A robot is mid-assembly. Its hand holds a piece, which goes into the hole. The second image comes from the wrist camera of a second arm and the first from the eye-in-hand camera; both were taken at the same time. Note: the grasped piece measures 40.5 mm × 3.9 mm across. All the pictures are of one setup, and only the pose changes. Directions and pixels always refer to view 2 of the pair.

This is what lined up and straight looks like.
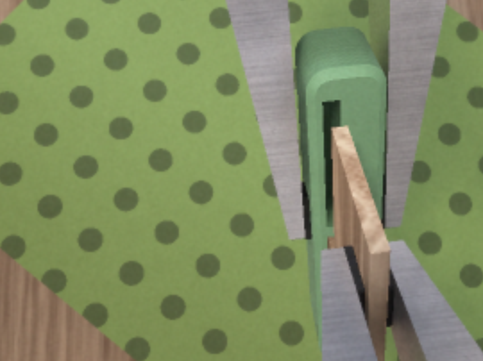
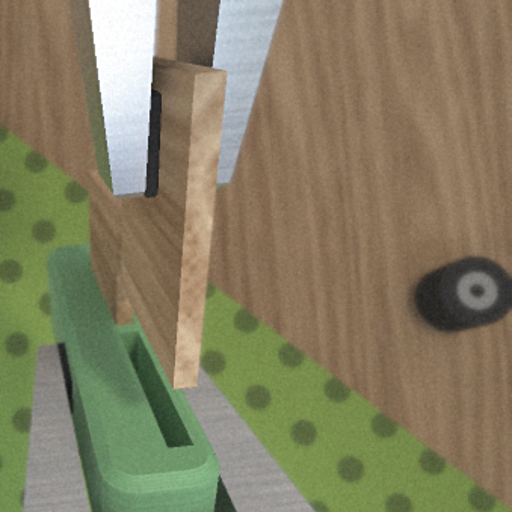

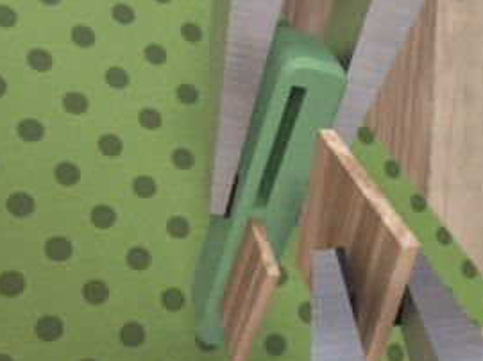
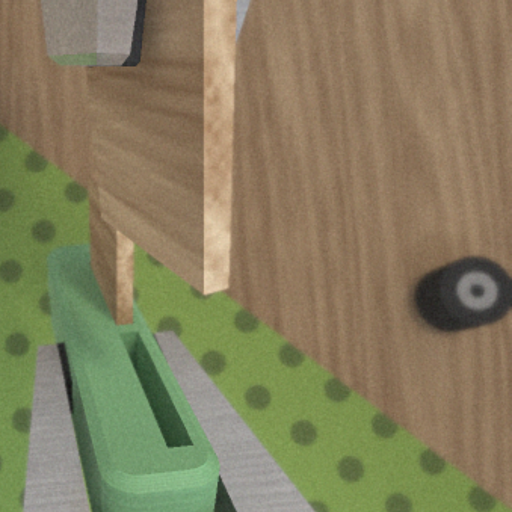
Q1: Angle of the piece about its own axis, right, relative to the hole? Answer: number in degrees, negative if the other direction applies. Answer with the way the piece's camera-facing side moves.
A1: 10
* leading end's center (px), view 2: (153, 247)
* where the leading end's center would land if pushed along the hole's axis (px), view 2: (148, 389)
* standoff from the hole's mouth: 30.2 mm

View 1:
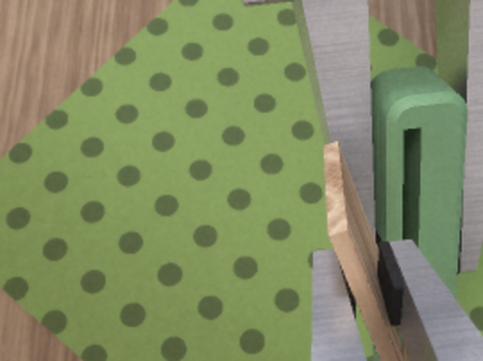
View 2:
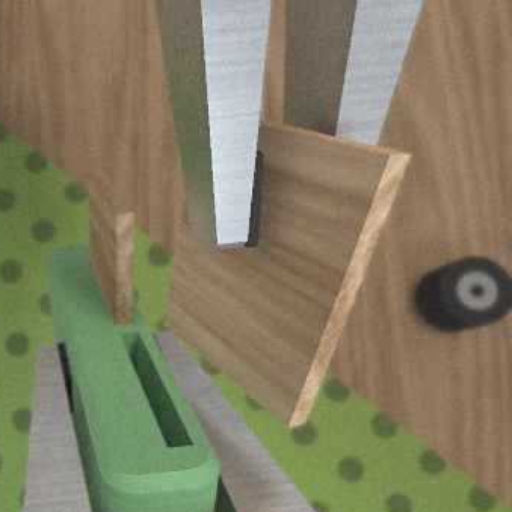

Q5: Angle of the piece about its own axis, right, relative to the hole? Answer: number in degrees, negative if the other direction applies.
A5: 17
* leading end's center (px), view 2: (223, 367)
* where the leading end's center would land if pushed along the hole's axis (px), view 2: (222, 372)
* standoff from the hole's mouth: 1.4 mm
